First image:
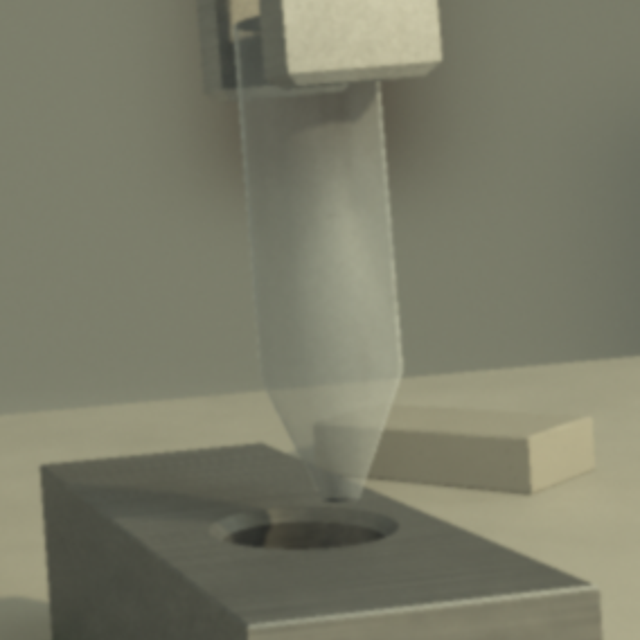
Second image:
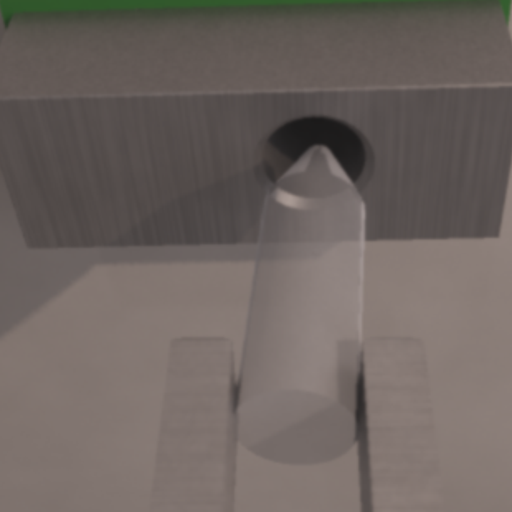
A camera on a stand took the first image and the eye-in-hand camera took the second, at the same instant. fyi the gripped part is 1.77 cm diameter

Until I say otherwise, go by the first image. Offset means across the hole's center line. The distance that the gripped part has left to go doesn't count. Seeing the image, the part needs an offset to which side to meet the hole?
The left
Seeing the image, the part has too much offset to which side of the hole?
The right
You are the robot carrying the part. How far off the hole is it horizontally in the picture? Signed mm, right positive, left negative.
+5 mm
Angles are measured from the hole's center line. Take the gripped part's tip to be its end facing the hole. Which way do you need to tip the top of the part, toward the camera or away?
toward
